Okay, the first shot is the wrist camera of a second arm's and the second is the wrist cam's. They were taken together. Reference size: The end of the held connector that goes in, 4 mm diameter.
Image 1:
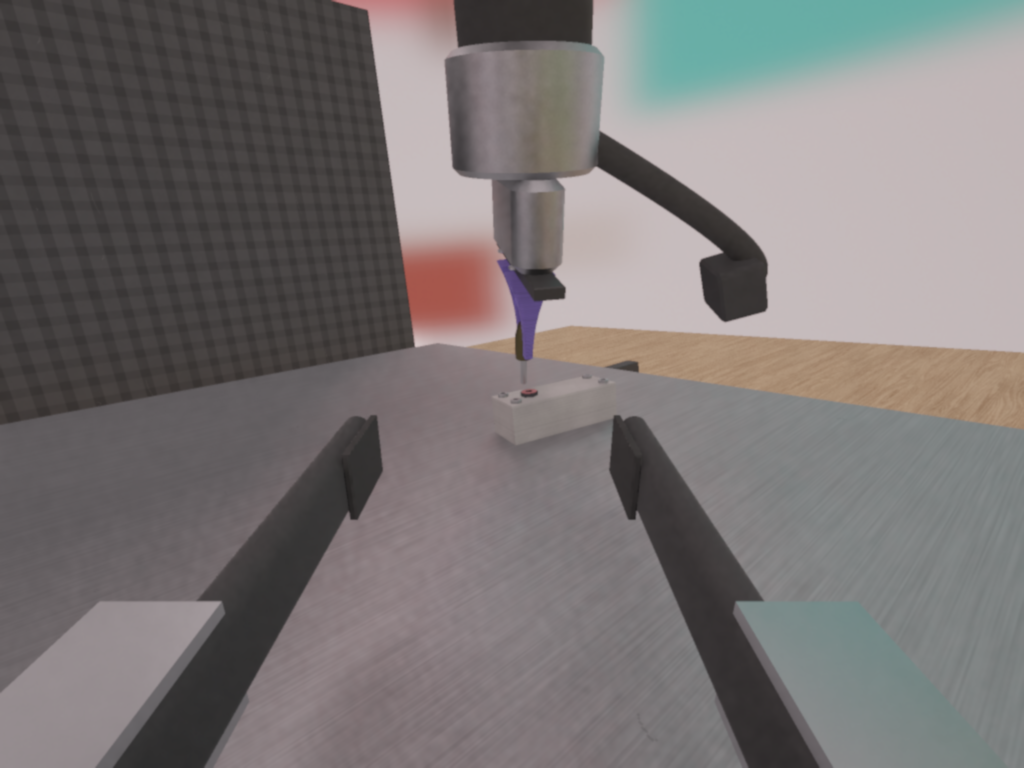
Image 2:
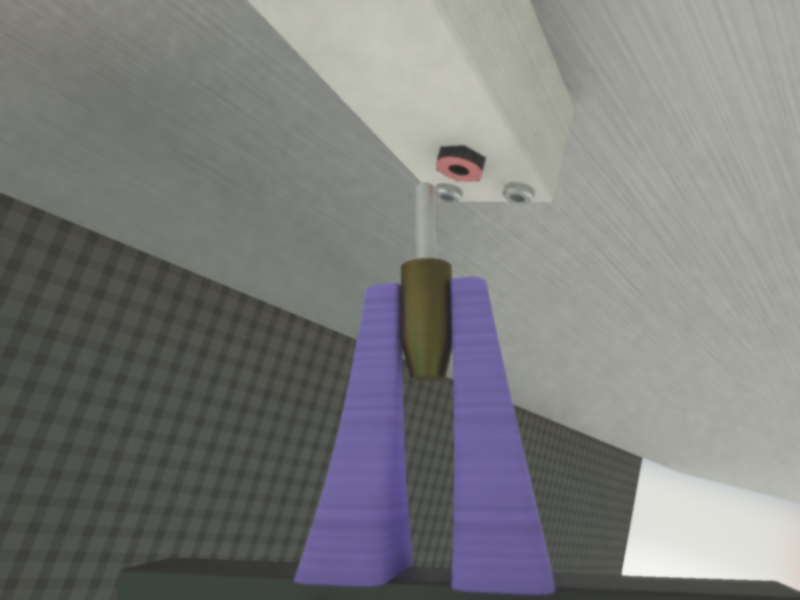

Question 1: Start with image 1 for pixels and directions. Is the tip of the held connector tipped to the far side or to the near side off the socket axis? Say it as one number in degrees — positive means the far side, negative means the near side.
16.0
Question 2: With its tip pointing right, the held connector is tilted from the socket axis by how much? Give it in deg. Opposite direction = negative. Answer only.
-4.0
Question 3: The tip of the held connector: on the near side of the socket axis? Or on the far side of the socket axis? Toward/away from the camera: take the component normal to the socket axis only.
far side
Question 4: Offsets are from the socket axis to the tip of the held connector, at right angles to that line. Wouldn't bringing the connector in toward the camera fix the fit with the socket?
Yes
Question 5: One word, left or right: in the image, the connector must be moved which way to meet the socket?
right
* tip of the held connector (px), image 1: (523, 383)
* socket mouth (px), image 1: (529, 391)
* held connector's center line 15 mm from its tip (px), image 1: (523, 361)
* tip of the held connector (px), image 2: (424, 185)
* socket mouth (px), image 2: (458, 169)
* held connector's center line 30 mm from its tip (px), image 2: (427, 327)
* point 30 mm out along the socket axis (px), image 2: (419, 311)
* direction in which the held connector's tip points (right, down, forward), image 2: [0.00, -0.95, 0.30]
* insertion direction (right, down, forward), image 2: [0.27, -0.94, 0.21]
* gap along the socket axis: 3.6 mm
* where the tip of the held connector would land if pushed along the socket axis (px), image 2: (429, 169)
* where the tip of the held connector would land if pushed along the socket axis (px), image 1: (524, 389)
